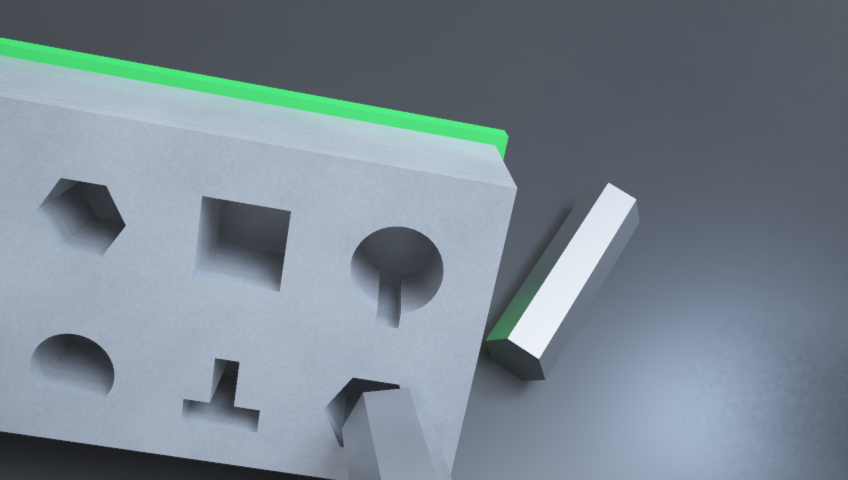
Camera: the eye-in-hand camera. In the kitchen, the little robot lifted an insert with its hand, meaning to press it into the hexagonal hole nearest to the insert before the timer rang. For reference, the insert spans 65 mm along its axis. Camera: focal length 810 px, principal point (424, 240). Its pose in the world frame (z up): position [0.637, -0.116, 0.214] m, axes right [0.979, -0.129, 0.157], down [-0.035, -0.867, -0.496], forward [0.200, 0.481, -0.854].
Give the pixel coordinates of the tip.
(386, 424)
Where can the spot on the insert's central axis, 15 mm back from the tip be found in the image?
(397, 466)
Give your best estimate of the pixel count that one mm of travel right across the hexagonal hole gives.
4.6
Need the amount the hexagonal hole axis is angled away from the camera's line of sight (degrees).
31°
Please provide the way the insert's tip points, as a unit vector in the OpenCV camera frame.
[-0.18, -0.35, 0.92]
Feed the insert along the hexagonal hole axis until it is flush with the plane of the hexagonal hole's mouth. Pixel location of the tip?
(387, 420)
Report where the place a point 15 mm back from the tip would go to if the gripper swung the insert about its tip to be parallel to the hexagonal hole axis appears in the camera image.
(385, 464)
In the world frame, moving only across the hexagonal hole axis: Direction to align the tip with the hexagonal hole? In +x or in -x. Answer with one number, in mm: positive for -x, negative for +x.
3.9
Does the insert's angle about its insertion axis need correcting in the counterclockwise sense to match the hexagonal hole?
No.
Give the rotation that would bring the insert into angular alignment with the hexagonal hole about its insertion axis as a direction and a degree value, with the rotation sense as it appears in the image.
clockwise 11 deg
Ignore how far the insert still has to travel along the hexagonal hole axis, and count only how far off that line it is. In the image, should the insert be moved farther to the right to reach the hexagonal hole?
No
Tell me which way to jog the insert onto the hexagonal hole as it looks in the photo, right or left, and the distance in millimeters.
Left, 3.9 millimeters
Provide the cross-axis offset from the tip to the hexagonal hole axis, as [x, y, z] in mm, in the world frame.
[-3.9, 1.1, 0.3]
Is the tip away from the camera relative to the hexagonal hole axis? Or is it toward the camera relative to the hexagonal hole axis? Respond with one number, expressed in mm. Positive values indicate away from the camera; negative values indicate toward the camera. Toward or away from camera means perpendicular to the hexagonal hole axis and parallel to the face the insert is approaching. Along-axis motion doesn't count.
0.8
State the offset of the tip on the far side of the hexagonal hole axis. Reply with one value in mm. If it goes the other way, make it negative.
0.8
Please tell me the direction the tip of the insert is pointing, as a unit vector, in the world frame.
[0.02, 0.77, -0.64]
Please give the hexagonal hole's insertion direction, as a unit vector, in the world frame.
[0.18, 0.74, -0.65]
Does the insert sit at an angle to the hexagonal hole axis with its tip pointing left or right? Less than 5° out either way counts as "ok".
left
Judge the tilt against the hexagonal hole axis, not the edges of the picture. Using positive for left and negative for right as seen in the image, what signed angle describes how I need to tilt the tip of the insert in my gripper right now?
-9°
